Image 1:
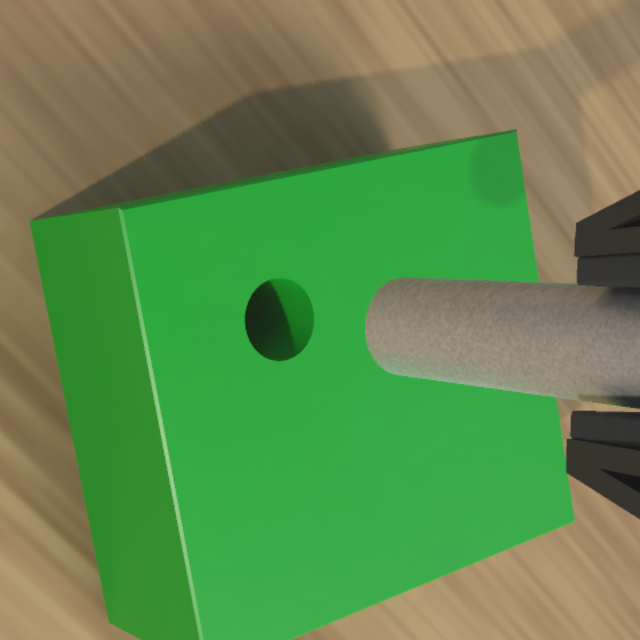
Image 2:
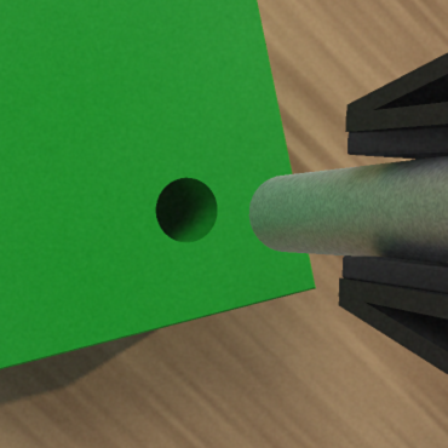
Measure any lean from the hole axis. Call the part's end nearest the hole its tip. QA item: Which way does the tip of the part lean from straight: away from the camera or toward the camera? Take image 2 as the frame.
The tip leans 2° away from the camera.

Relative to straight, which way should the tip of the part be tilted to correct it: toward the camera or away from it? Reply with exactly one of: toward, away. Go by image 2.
toward

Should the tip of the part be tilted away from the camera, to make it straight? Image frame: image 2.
No

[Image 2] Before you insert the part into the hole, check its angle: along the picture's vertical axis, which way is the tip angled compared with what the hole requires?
Down

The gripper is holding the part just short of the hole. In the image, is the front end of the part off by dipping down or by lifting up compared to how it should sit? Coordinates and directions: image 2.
down

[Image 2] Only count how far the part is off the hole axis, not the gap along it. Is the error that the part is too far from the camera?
Yes

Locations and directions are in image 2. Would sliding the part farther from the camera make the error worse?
Yes
